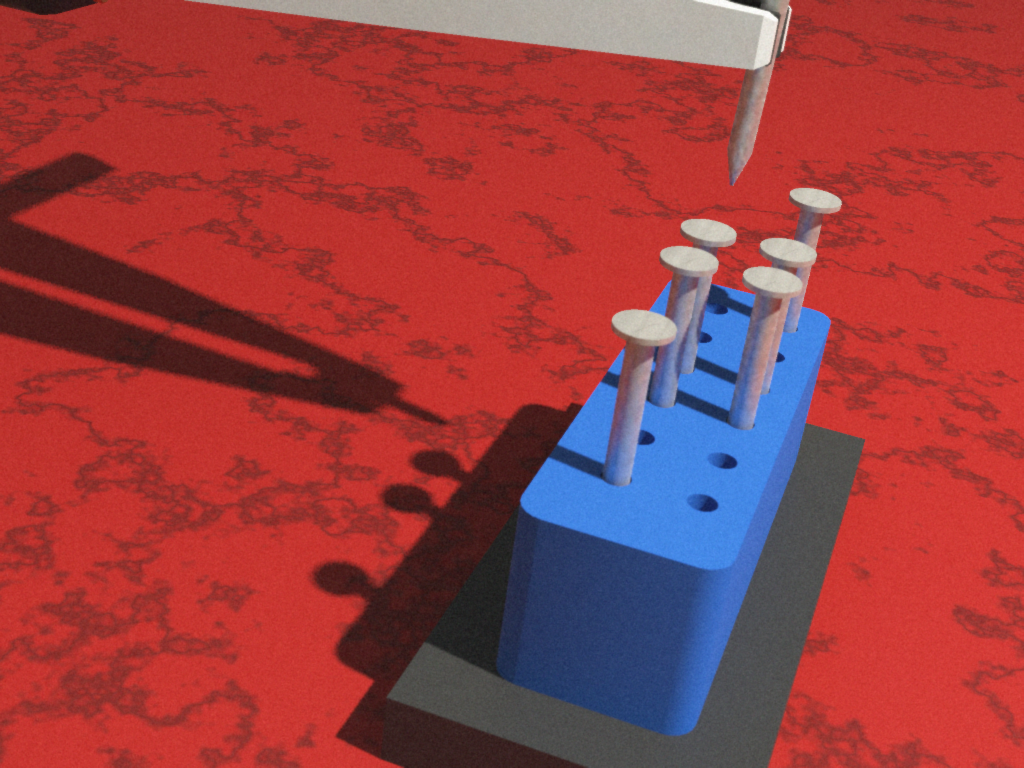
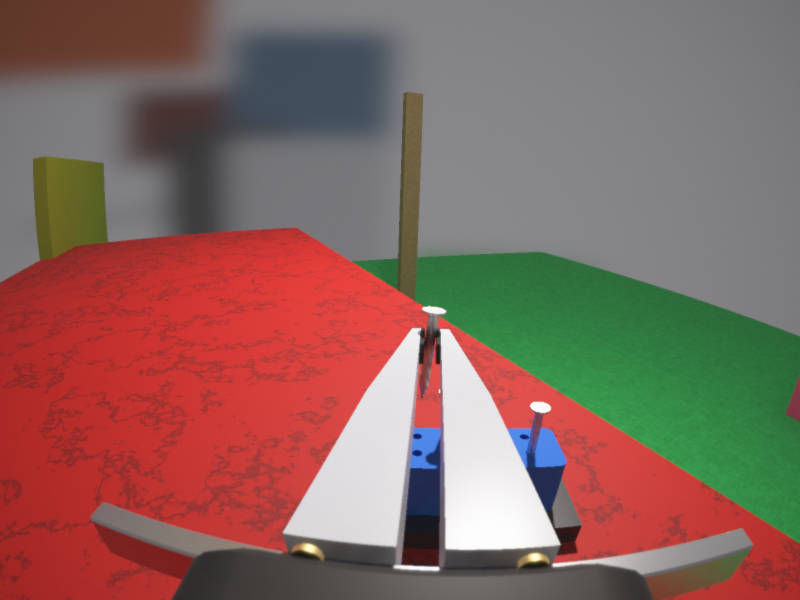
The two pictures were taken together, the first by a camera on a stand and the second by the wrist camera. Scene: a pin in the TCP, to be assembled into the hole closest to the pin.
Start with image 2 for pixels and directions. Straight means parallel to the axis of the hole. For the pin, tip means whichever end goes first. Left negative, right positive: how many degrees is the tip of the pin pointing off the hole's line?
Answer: -4°

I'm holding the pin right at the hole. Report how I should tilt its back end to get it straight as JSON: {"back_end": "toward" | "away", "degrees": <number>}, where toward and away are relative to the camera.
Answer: {"back_end": "toward", "degrees": 3}
